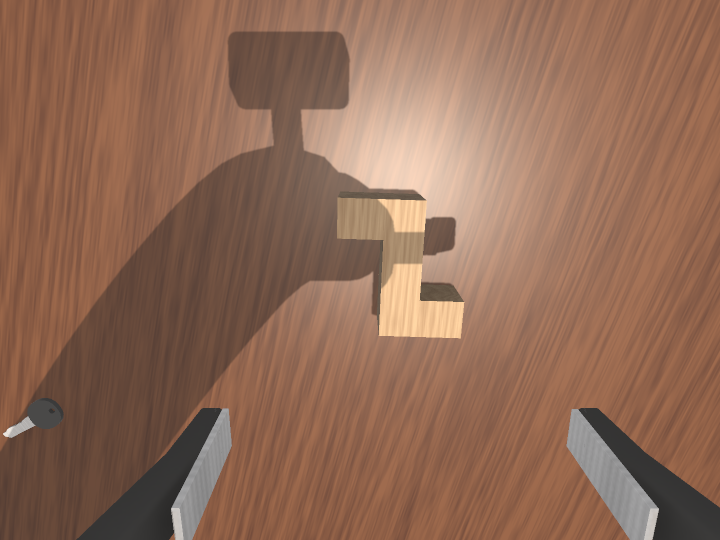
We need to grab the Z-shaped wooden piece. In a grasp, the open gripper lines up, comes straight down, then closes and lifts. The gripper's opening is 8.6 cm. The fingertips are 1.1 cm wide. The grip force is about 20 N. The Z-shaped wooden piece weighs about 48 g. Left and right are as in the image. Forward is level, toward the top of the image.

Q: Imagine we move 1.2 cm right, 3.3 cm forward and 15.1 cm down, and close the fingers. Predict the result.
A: It's held firmly, and lifts cleanly.

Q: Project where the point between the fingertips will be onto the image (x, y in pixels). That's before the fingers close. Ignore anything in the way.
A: (400, 210)

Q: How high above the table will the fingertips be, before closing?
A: 1.3 cm

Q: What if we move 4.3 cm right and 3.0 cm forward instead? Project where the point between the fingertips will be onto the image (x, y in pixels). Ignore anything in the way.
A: (585, 316)

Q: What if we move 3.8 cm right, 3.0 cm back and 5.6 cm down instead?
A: (482, 409)

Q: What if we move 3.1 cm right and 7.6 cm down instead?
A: (459, 317)

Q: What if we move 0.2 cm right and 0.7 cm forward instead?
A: (406, 402)
